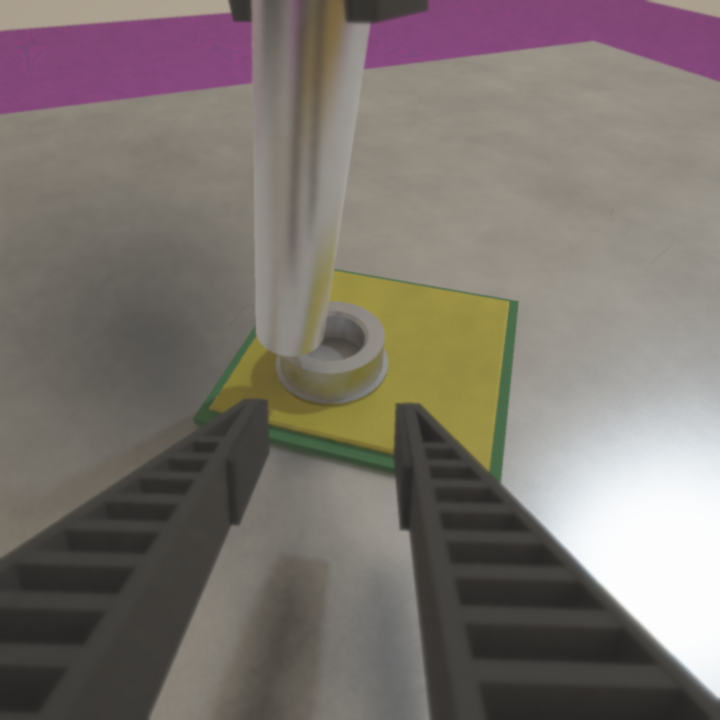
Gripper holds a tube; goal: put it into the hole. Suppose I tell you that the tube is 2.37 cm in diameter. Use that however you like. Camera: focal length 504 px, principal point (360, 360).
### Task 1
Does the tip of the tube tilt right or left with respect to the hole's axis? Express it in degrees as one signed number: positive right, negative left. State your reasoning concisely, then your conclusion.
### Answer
Tip at (290, 329)
50 mm back along its center line: (298, 207)
If it were straight, that would be at (275, 194)
The difference has a component of 23.0 px right
At about 3.66 px/mm, that's 23.0 / 3.66 = 6.3 mm
Its top leans asin(6.3 / 50) = 7° that way, so its tip points left
Answer: -7

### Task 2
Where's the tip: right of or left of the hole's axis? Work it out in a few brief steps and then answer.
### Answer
Tip at (290, 329), hole at (331, 334)
Gap along the axis ≈ 13.7 mm
Pushed straight in, it lands at (293, 357)
Its miss has a component of 38.9 px left
Scale that way ≈ 2.66 px/mm
Offset = 38.9 / 2.66 = 14.6 mm
Answer: Left

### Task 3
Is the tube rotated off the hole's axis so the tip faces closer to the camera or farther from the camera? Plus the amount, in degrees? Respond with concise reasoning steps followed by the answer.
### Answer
If it were straight, the tube would be seen about 49° from end-on
It's seen about 42° from end-on
Its top leans 49 - 42 = 7° closer to the camera, so its tip points farther from the camera
Answer: Farther, 7°

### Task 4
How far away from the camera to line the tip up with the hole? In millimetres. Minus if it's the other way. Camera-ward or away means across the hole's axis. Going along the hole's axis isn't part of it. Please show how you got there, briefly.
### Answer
Tip at (290, 329), hole at (331, 334)
Gap along the axis ≈ 13.7 mm
Pushed straight in, it lands at (293, 357)
Its miss has a component of 20.5 px closer to the camera
Scale that way ≈ 1.81 px/mm
Offset = 20.5 / 1.81 = 11.3 mm
Answer: +11.3

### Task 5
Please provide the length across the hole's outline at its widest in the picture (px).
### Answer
68 px

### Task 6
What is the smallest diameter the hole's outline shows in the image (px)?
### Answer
45 px

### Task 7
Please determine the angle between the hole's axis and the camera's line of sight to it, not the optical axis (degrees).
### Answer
48°

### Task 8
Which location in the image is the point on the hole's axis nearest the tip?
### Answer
(329, 306)

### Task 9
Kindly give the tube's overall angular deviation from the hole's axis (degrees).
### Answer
11°
